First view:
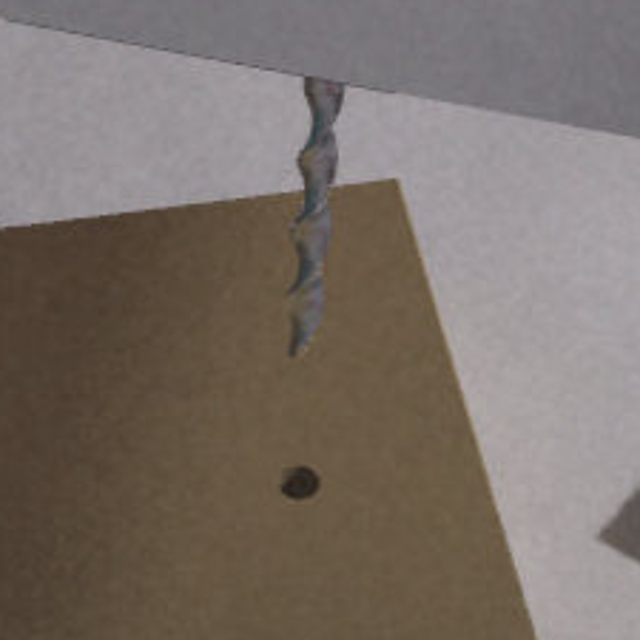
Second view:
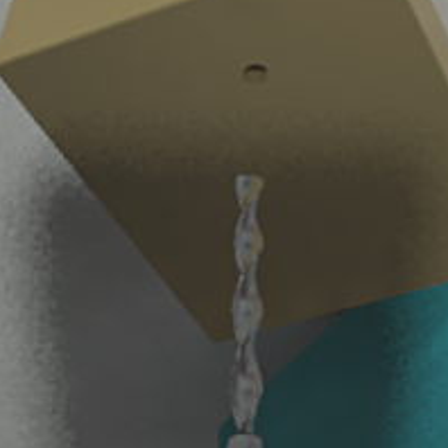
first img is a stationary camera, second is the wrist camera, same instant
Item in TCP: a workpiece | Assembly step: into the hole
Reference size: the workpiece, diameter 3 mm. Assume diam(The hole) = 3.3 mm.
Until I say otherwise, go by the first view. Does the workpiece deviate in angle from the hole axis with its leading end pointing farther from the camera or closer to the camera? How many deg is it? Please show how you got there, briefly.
Leading end at (299, 343)
20 mm back along its center line: (317, 160)
If it were straight, that would be at (317, 160)
The difference has a component of 0.0 px farther from the camera
At about 10.31 px/mm, that's 0.0 / 10.31 = 0.0 mm
Its rear end leans asin(0.0 / 20) = 0° that way
Answer: 0°

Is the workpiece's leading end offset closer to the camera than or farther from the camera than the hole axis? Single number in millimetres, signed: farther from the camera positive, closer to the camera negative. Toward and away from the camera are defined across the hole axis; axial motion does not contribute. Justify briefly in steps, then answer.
The first view: leading end at (299, 343), hole at (298, 482)
The second view: leading end at (250, 179), hole at (255, 74)
Let g be the gap along the axis, d the offset away from the first view's camera, and s the offset to the right in the first view
s ≈ -0.9 mm
In the first view it looks 10.2 mm out along the axis: 0.64 g + 0.77 d = 10.2
In the second view it looks -0.4 mm across the axis (right is positive): -0.99 d - 0.15 s = -0.4
Solving: g = 15.3 mm, d = 0.5 mm
Answer: 0.5

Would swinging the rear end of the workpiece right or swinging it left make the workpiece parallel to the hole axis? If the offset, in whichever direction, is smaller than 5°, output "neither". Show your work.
Leading end at (299, 343)
20 mm back along its center line: (317, 160)
If it were straight, that would be at (317, 160)
The difference has a component of 0.0 px right
At about 14.05 px/mm, that's 0.0 / 14.05 = 0.0 mm
Its rear end leans asin(0.0 / 20) = 0° that way
Answer: neither
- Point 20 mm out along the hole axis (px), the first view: (315, 308)
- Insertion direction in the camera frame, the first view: [0.01, 0.58, 0.81]
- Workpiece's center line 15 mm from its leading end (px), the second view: (247, 303)
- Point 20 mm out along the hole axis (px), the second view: (253, 209)
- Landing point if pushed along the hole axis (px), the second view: (252, 79)
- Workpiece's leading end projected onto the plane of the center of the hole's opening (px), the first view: (287, 475)
